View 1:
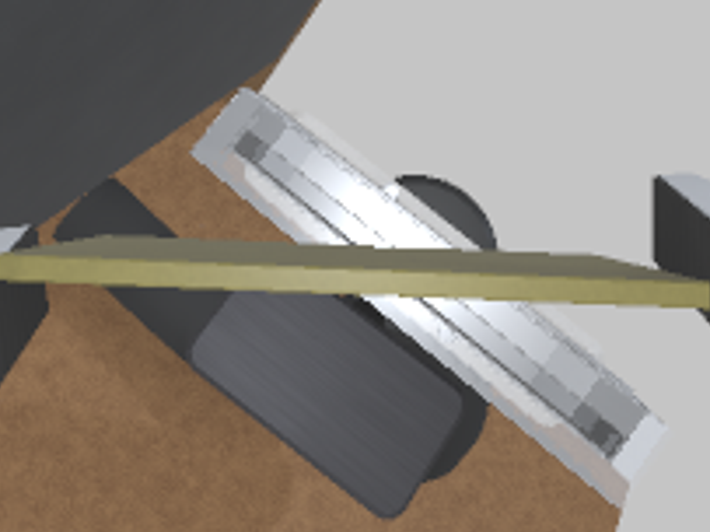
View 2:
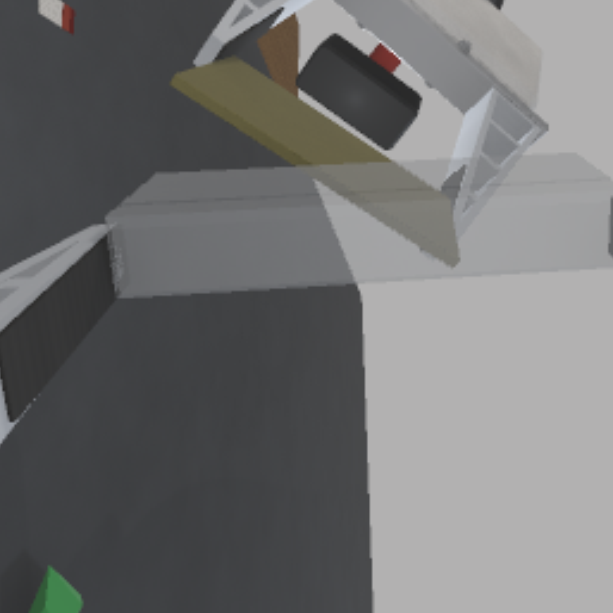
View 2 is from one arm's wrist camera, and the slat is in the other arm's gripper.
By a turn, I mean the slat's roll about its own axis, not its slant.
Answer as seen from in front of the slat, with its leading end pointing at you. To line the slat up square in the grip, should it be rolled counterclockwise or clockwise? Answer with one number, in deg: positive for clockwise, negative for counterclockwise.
+7
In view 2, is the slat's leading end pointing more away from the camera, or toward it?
toward
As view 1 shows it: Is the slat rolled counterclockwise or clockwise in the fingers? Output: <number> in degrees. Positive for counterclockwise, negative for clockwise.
-7
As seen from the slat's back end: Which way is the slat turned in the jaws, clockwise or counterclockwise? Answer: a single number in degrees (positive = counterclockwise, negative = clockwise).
-7
